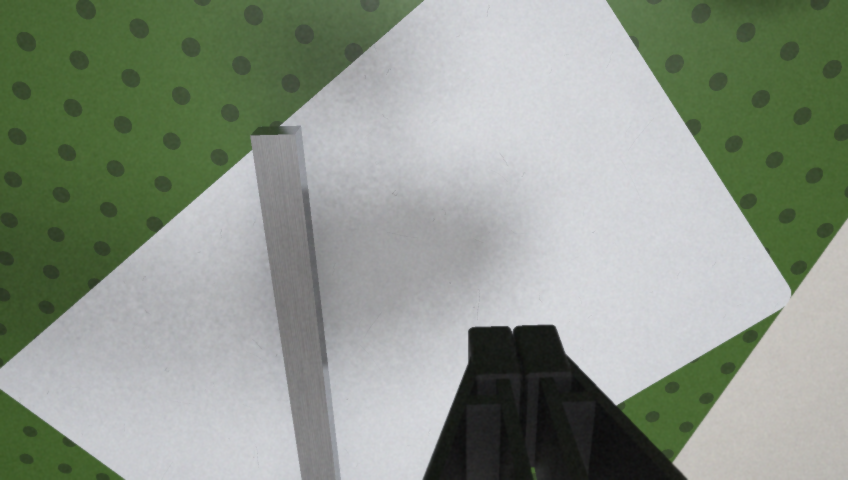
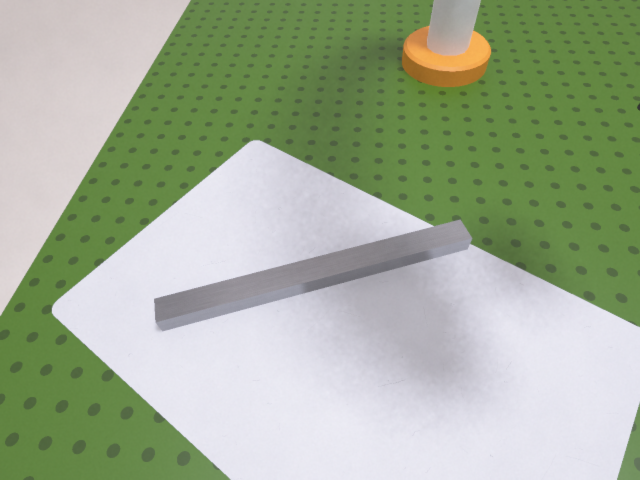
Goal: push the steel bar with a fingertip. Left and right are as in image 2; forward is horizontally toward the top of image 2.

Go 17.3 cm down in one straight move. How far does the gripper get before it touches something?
About 16.7 cm
